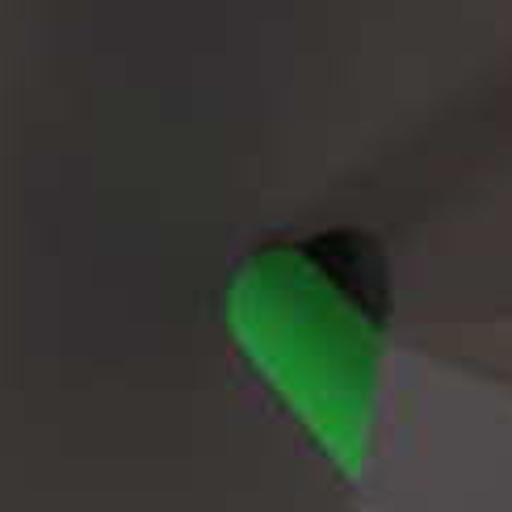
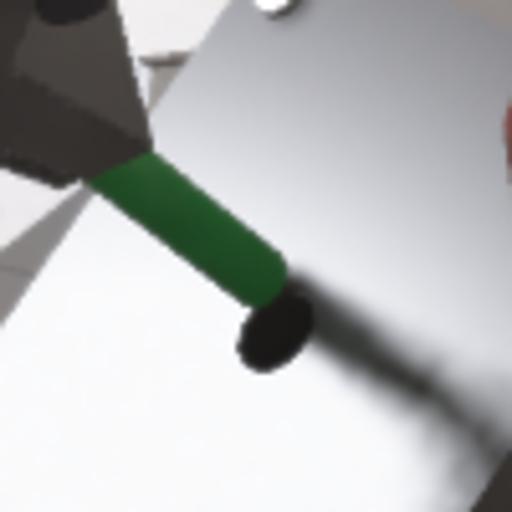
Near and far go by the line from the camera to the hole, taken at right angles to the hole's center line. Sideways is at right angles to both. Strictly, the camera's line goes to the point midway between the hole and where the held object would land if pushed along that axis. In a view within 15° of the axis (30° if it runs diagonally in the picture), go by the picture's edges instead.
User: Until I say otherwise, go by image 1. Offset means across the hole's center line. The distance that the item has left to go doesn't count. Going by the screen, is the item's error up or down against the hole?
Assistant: The error is up on the screen.
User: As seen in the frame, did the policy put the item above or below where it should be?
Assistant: Above
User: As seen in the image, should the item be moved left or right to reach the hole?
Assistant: Right
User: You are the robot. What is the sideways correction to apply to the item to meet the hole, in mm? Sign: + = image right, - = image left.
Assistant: +4.2 mm
